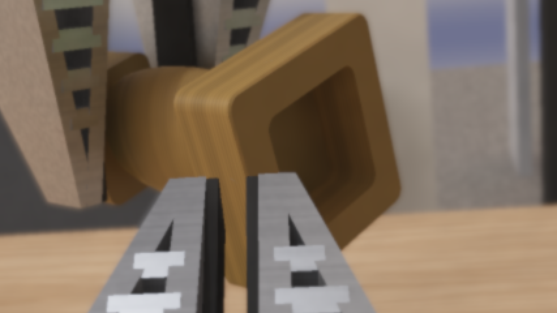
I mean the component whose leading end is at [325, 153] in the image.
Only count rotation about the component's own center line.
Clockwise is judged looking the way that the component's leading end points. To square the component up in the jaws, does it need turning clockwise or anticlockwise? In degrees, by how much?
16.9° anticlockwise
